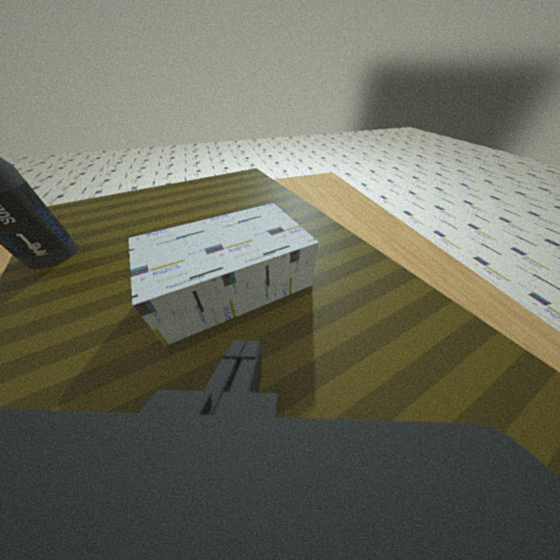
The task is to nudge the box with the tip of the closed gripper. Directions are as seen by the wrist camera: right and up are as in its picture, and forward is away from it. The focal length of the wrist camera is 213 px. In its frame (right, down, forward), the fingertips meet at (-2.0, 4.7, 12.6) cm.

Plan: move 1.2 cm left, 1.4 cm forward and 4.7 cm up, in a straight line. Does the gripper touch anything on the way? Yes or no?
No

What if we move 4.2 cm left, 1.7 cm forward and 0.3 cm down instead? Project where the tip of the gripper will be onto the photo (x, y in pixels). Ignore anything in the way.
(187, 355)

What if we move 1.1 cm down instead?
(246, 379)

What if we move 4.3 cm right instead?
(319, 360)
